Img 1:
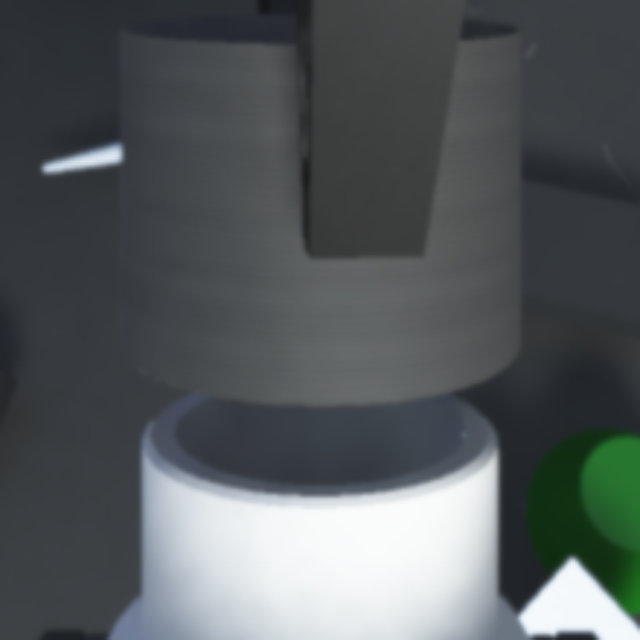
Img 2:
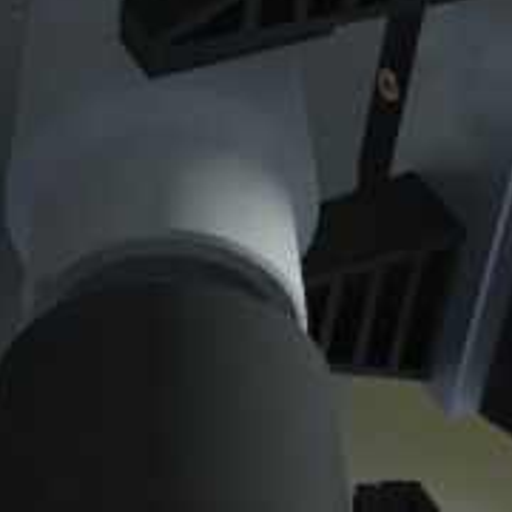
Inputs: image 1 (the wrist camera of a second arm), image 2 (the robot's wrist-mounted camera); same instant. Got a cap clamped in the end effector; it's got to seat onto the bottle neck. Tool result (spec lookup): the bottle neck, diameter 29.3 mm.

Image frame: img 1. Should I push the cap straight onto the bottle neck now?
Yes. It's lined up and straight, so slide it straight on.
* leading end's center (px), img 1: [319, 338]
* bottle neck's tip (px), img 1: [320, 427]
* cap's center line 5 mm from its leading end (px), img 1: [320, 277]
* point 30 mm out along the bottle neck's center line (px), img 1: [320, 65]
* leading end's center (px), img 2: [162, 404]
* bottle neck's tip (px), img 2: [163, 342]
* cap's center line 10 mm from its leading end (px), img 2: [163, 500]
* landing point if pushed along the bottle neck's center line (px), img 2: [161, 342]
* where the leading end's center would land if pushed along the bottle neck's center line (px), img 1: [319, 426]
